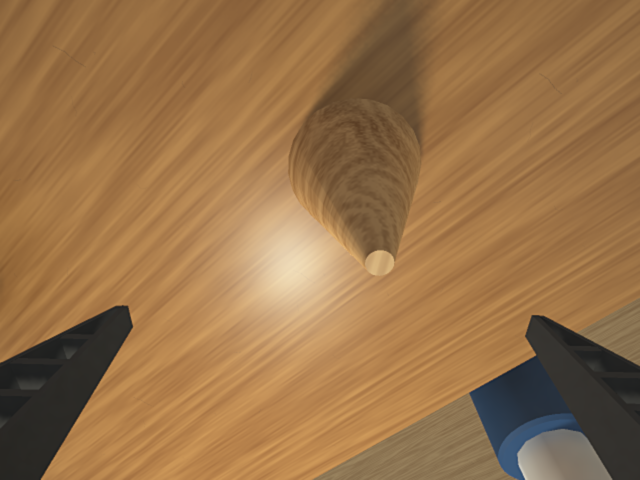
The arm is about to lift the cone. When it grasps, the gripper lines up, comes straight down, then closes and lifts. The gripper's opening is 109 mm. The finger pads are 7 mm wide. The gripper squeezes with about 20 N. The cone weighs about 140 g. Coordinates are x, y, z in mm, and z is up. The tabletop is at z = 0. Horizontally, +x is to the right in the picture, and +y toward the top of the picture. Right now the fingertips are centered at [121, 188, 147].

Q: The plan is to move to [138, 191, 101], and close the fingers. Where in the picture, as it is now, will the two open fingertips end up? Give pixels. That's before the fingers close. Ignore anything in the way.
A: [229, 235] and [517, 242]

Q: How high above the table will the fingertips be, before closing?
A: 101 mm

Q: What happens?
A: It's held firmly, and lifts cleanly.
